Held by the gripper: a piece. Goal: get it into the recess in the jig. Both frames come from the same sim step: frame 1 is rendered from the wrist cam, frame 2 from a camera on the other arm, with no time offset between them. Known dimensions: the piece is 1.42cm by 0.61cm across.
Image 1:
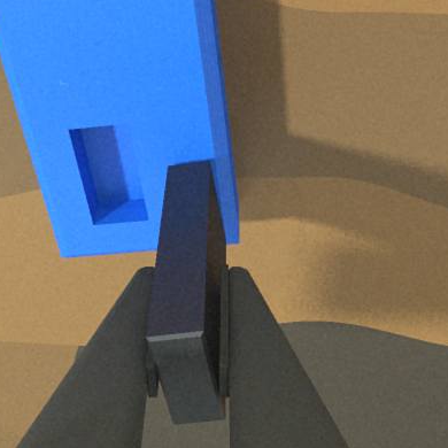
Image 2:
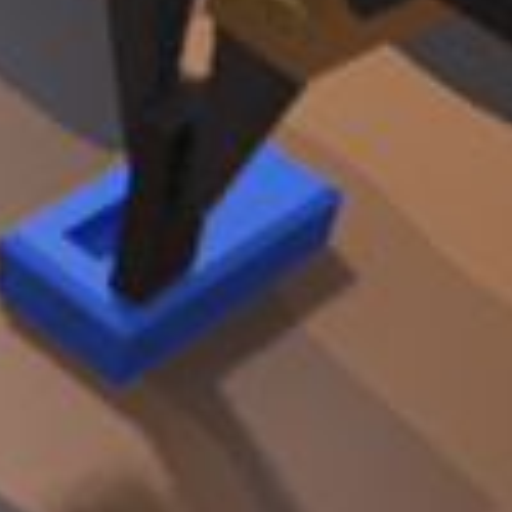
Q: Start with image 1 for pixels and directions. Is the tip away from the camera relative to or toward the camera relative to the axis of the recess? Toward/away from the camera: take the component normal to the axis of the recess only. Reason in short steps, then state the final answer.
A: Image 1: tip at (198, 202), recess at (110, 176)
Image 2: tip at (150, 278), recess at (115, 226)
Let g be the gap along the axis, d the offset away from image 1's camera, and s the offset to the right in image 1
s ≈ 13.3 mm
In image 1 it looks 0.5 mm out along the axis: 0.56 g + 0.83 d - 0.09 s = 0.5
In image 2 it looks -7.0 mm out along the axis: 0.75 g - 0.4 d - 0.52 s = -7.0
Solving: g = 0.7 mm, d = 1.6 mm
Answer: Away
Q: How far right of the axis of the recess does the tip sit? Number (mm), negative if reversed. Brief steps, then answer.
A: Tip at (198, 202), recess at (110, 176)
Gap along the axis ≈ 0.7 mm
Pushed straight in, it lands at (198, 199)
Its miss has a component of 90.3 px right
Scale that way ≈ 6.81 px/mm
Offset = 90.3 / 6.81 = 13.3 mm
Answer: 13.3
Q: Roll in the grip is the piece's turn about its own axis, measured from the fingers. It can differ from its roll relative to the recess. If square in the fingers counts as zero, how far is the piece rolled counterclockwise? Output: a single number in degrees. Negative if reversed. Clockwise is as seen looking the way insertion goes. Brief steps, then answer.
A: Across its tip, its midline runs from (177, 204) to (218, 199)
Square in the fingers, that would run from (177, 202) to (218, 202)
So it's rolled about 9° counterclockwise
Answer: 9
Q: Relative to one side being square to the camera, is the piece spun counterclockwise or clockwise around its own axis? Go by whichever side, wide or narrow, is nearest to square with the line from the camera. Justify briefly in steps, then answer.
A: Across its tip, its midline runs from (177, 204) to (218, 199)
Square to the camera, that would run from (177, 200) to (218, 203)
So it's rolled about 13° counterclockwise
Answer: Counterclockwise
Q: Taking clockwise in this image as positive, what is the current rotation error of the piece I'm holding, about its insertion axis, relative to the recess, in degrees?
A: -3°
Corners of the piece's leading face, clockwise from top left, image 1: (167, 164), (210, 158), (226, 237), (186, 242)
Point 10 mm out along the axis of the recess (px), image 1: (100, 217)
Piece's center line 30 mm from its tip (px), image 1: (189, 352)
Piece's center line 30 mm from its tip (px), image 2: (183, 127)
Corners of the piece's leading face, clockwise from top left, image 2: (106, 289), (163, 247), (194, 267), (137, 310)
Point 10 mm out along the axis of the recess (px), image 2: (124, 178)
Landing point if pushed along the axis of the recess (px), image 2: (150, 281)
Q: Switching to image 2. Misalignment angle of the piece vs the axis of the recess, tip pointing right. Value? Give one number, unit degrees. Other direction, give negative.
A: 0
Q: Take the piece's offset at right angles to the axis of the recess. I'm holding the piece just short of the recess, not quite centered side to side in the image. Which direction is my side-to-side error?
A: Rightward.
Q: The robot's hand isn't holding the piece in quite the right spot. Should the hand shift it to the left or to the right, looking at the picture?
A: It should shift it to the left.
